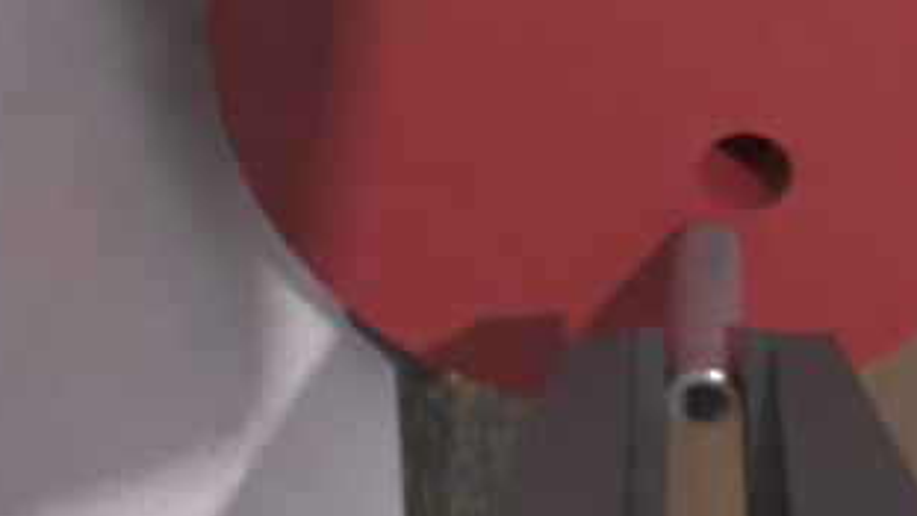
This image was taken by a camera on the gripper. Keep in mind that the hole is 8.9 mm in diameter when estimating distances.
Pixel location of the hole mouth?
(745, 173)
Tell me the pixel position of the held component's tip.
(706, 251)
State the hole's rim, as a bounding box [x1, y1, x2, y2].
[697, 133, 792, 211]
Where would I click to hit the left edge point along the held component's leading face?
(672, 251)
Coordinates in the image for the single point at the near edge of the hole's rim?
(745, 132)
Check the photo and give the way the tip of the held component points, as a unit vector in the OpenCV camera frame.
[0.01, -0.63, 0.78]
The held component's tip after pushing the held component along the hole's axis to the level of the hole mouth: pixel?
(706, 240)
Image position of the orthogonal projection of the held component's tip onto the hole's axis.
(745, 184)
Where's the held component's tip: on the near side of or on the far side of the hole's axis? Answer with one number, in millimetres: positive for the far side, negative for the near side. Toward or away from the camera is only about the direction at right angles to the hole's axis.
7.8
